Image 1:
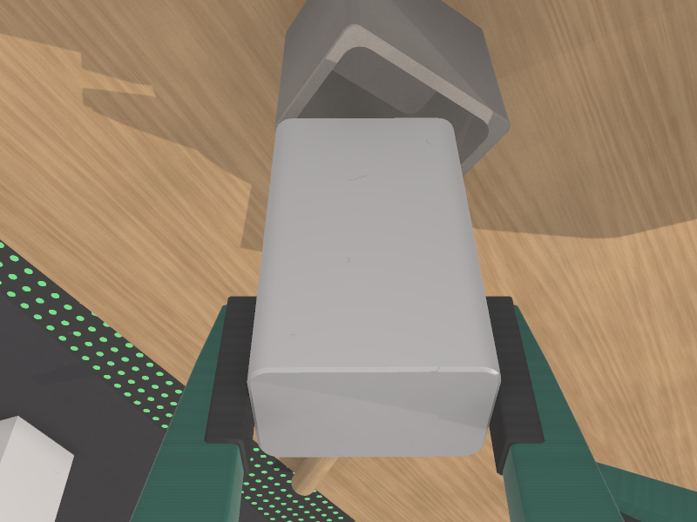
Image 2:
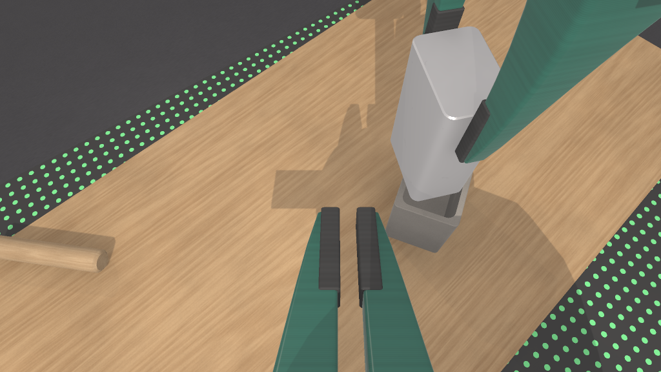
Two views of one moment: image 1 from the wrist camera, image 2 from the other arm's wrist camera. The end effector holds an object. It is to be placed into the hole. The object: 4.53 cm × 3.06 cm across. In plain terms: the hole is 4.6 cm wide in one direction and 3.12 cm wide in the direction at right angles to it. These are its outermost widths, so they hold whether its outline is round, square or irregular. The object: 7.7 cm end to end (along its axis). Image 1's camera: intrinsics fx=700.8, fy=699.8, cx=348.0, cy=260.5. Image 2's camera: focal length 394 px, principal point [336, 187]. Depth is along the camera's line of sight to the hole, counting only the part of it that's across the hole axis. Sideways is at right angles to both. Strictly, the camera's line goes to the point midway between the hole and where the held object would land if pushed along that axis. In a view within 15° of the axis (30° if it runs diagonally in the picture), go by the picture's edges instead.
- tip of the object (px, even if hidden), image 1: [364, 165]
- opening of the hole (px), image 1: [392, 128]
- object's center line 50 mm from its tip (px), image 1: [368, 307]
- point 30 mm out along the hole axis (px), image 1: [398, 202]
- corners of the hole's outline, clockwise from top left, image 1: [354, 39], [496, 128], [423, 202], [288, 129]
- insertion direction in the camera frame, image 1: [-0.01, -0.71, 0.70]
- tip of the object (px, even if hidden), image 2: [424, 162]
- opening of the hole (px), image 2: [437, 177]
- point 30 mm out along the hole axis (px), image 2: [450, 151]
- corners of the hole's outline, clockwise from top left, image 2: [422, 138], [471, 154], [453, 220], [400, 202]
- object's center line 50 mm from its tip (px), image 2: [446, 110]
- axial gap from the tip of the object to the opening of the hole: 7 mm
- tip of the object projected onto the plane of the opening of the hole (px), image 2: [422, 168]
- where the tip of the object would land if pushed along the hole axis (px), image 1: [363, 149]

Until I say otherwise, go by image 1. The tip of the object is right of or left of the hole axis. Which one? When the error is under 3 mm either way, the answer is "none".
left

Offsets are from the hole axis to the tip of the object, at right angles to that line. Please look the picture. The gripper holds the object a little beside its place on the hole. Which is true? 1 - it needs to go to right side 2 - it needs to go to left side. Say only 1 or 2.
1

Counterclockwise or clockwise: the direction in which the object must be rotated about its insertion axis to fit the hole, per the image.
clockwise

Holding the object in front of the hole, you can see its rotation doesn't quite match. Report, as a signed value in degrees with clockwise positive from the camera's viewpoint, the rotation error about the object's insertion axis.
-34 degrees

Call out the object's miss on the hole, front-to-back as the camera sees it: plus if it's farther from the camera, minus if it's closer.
+6 mm

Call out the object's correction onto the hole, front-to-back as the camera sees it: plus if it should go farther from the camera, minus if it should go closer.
-6 mm

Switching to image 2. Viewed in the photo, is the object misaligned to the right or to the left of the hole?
Left
